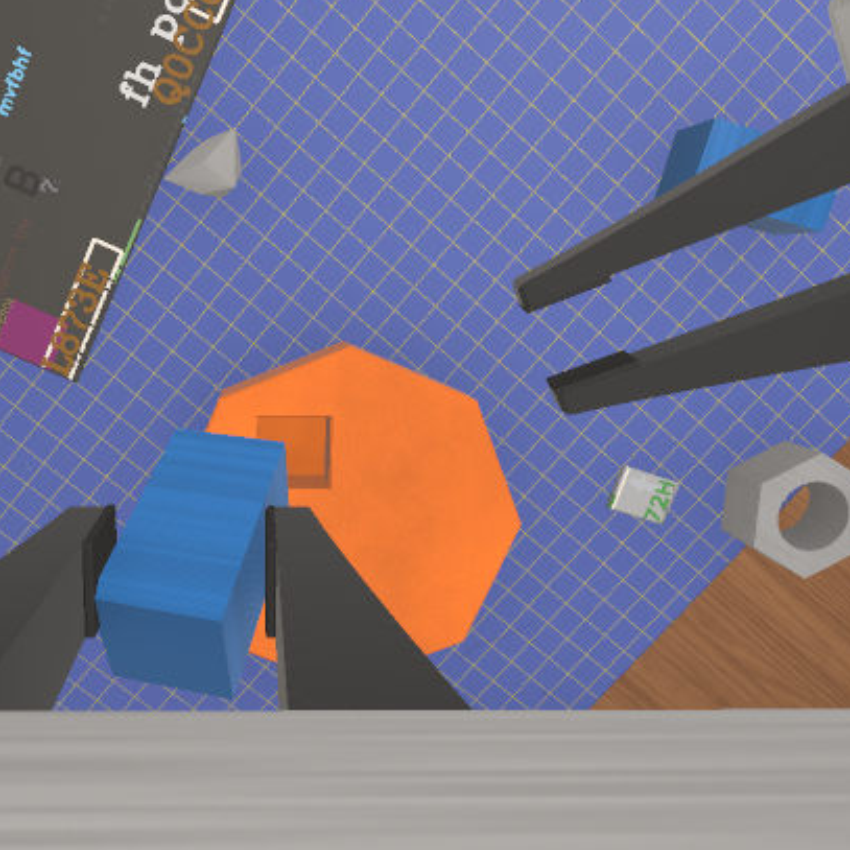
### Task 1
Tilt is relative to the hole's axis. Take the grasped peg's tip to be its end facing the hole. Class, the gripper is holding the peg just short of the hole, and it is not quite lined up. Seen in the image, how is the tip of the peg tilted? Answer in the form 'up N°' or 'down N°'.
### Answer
up 30°
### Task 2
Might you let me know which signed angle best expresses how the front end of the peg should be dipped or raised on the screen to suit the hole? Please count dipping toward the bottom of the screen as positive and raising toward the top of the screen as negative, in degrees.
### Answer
+30°
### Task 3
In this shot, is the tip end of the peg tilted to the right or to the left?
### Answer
It's tilted to the right.
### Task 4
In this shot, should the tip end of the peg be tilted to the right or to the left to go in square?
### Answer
It should be tilted to the left.
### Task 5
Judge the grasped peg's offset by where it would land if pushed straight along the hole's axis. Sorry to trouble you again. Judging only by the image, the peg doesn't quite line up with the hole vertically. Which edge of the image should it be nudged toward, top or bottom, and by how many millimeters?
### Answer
Bottom, 15.0 mm
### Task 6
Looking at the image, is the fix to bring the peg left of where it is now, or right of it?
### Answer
The fix is to bring it right.
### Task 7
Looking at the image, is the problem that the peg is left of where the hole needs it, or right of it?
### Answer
It's left of it.
